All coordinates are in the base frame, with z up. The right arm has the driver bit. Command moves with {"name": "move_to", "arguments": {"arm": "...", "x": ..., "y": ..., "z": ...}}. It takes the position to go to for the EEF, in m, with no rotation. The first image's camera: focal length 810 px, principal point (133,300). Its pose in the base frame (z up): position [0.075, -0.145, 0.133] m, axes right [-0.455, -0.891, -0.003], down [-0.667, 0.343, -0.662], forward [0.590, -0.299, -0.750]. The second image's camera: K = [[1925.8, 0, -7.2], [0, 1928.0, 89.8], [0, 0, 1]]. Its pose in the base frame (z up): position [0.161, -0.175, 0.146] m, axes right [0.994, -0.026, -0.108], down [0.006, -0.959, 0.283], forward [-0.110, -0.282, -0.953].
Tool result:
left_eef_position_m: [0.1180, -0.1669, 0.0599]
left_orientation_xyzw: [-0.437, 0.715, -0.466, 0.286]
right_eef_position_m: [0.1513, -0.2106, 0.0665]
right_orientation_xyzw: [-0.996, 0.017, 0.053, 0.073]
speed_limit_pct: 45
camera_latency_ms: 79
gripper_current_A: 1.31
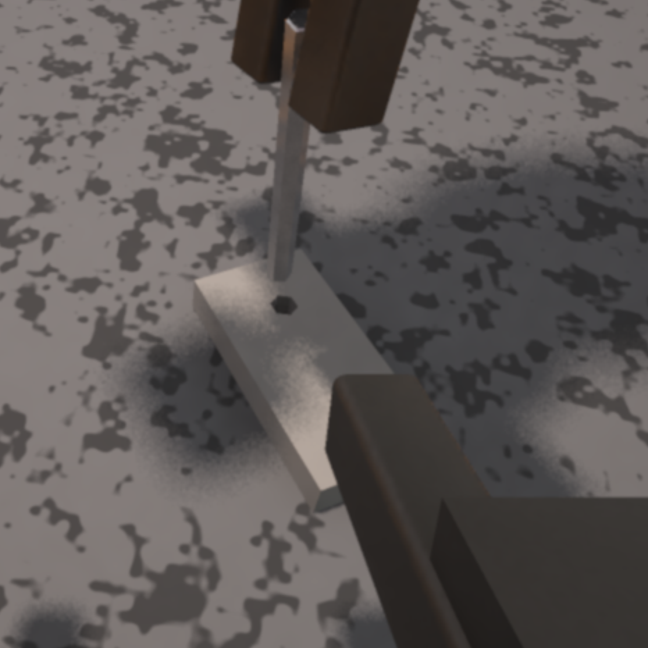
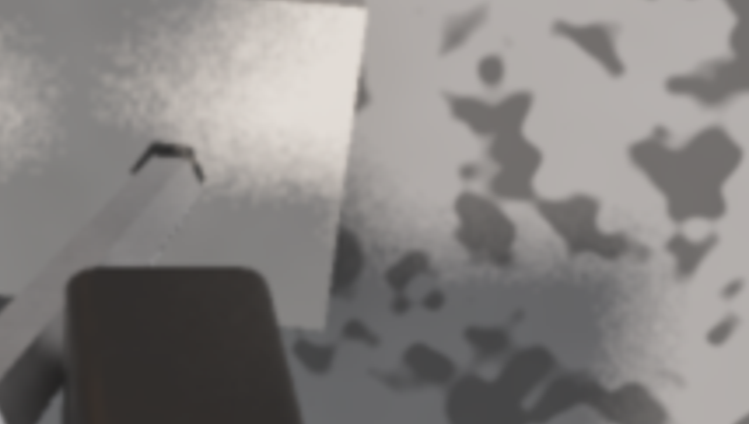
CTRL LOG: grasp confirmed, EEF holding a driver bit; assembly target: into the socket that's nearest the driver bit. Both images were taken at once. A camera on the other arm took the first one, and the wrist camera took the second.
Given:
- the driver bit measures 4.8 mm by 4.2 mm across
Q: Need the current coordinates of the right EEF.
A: [0.1513, -0.2106, 0.0665]
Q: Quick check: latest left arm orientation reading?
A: [-0.437, 0.715, -0.466, 0.286]
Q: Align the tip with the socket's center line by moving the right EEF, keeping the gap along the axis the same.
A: {"name": "move_to", "arguments": {"arm": "right", "x": 0.1510, "y": -0.2133, "z": 0.0665}}
